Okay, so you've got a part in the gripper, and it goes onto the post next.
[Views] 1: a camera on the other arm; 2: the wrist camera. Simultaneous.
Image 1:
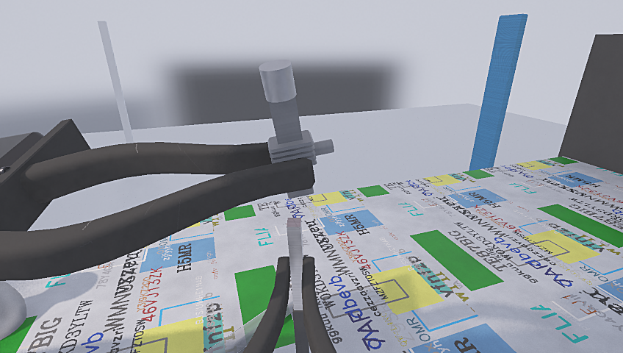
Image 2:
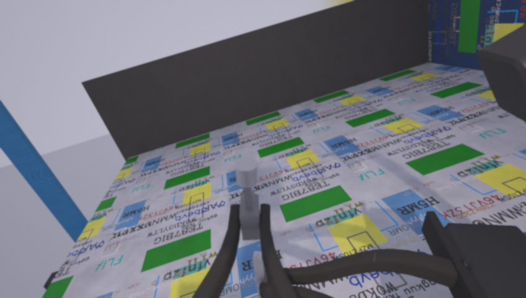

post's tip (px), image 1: (294, 222)
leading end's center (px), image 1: (299, 188)
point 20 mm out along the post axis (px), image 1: (291, 184)
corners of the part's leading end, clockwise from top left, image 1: (285, 183), (310, 178), (314, 194), (288, 199)
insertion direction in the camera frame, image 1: [0.02, 0.84, 0.54]
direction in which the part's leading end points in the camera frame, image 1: [0.13, 0.79, 0.60]
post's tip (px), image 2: (258, 255)
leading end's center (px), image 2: (251, 232)
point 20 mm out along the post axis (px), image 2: (254, 231)
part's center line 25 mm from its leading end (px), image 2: (249, 203)
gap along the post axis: 16.1 mm
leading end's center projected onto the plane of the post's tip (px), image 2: (254, 251)
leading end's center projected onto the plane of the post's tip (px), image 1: (301, 218)

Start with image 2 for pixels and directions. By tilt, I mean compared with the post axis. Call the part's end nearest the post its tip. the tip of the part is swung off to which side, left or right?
left

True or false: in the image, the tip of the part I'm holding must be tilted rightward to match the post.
True

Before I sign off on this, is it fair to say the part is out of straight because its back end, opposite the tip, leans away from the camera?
No

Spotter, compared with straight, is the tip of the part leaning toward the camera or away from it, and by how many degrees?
Away from the camera, 7°

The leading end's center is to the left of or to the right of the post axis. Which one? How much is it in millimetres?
1.7 mm left

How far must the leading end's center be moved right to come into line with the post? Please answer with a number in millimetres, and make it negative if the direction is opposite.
1.7

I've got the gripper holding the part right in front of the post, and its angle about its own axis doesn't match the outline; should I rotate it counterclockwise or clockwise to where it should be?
Rotate it 10° clockwise.

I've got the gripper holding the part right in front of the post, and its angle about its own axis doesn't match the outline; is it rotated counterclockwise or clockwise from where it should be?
It's rotated 10° counterclockwise from where it should be.

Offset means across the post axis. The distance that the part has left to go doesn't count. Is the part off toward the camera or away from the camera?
away from the camera

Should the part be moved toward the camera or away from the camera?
toward the camera

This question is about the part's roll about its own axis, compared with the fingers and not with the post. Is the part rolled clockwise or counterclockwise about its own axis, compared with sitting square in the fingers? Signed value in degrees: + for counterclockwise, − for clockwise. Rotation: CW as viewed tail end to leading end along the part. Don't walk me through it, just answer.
3
